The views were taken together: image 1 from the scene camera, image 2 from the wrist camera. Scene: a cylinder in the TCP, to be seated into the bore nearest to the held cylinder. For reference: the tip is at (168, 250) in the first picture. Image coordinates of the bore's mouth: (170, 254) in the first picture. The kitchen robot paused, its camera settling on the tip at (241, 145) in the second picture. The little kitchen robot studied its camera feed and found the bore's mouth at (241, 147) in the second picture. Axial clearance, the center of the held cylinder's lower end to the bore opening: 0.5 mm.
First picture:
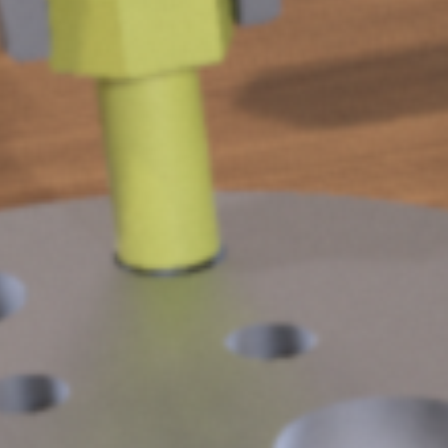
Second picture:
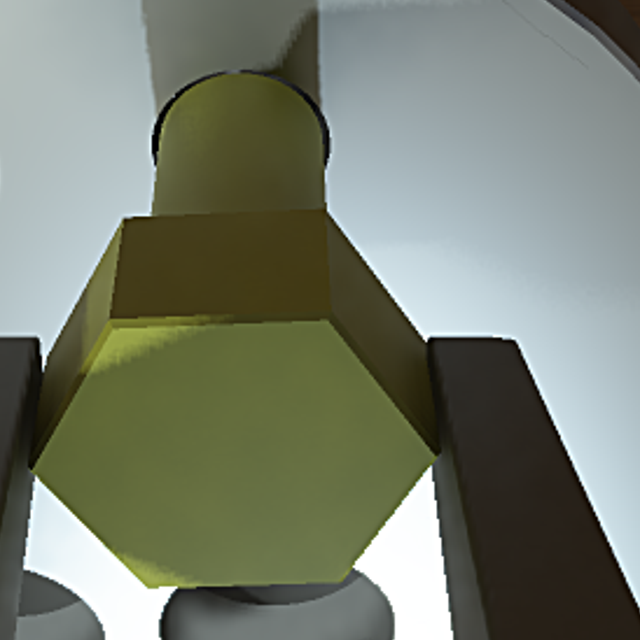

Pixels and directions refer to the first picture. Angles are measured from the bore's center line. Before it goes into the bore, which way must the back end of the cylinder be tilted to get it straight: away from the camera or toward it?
The back end must be tilted 2.0° toward the camera.
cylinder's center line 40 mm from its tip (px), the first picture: (138, 14)
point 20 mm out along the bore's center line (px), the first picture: (158, 138)
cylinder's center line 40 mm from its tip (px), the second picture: (234, 397)
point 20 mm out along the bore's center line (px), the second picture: (241, 264)
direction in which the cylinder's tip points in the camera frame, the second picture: [0.02, -0.54, 0.84]
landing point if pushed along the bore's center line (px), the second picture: (241, 142)
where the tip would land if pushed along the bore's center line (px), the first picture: (168, 253)
